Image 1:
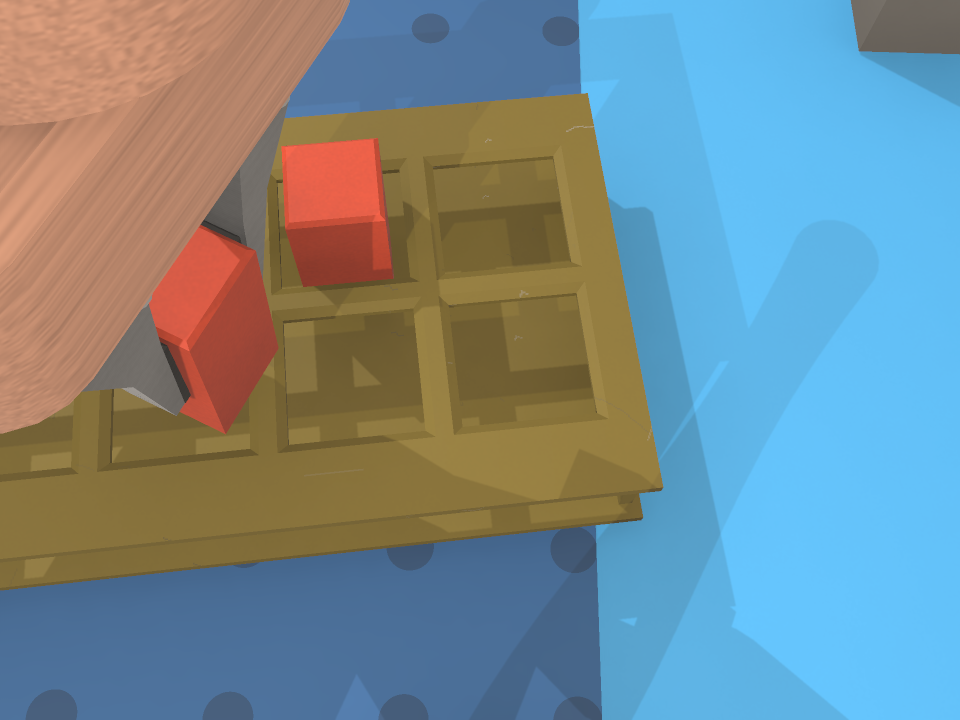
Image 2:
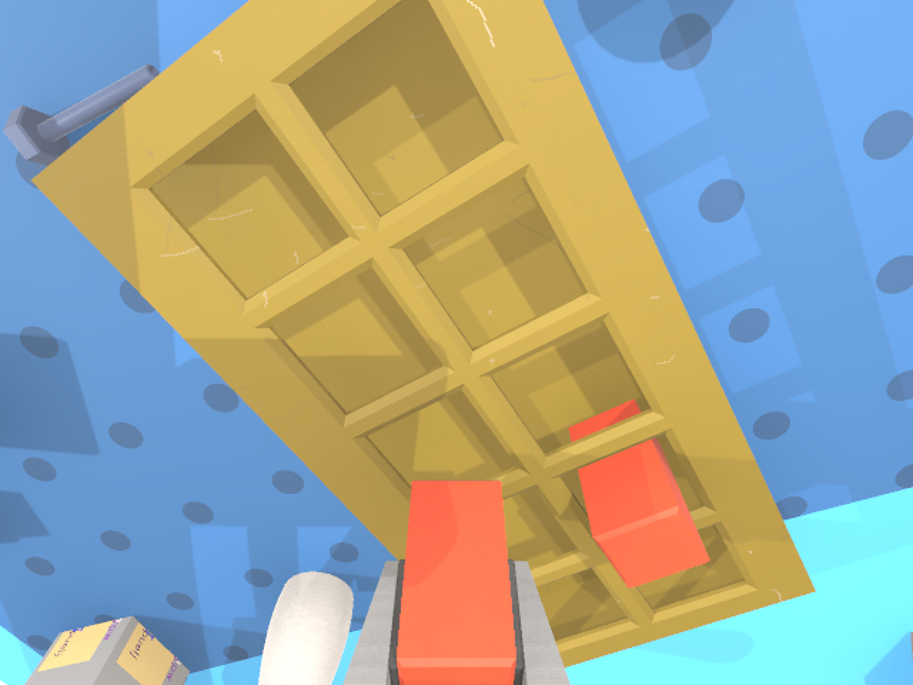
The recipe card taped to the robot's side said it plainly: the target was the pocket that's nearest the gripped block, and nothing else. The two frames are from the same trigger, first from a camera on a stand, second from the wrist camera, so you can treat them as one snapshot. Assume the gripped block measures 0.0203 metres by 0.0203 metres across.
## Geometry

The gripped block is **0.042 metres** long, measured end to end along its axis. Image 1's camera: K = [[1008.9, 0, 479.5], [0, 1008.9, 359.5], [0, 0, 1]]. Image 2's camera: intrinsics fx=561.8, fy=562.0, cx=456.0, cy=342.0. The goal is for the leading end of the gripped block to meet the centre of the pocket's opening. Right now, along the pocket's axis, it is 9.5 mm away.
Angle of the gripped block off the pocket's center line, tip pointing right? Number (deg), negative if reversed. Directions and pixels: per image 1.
-4.0
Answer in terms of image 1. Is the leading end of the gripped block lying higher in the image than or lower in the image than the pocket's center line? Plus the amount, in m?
0.000 m
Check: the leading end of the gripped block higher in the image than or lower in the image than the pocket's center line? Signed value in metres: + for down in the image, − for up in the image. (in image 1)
0.000
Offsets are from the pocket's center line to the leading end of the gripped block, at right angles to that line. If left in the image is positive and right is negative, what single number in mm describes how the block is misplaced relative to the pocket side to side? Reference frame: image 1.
-8 mm
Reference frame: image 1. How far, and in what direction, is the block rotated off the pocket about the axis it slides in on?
31.7 degrees clockwise
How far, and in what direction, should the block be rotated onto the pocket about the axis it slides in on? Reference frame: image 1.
31.7 degrees counterclockwise
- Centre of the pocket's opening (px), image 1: (178, 389)
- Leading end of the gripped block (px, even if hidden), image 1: (208, 370)
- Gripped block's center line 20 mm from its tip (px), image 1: (190, 327)
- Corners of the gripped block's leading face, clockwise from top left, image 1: (192, 314), (272, 352), (224, 429), (142, 389)
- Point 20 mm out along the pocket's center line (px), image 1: (151, 350)
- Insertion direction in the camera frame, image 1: [-0.02, 0.39, 0.92]
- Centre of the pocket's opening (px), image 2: (442, 456)
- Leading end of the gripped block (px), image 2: (456, 507)
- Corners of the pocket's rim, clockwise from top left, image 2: (363, 440), (461, 393), (519, 472), (426, 511)
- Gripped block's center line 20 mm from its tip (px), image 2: (456, 582)
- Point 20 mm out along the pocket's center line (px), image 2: (437, 518)
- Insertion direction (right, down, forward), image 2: [0.03, -0.50, 0.87]
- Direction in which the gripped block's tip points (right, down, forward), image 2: [0.00, -0.55, 0.83]
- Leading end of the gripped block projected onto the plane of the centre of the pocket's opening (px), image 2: (457, 478)
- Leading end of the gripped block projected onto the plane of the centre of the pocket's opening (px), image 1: (218, 388)
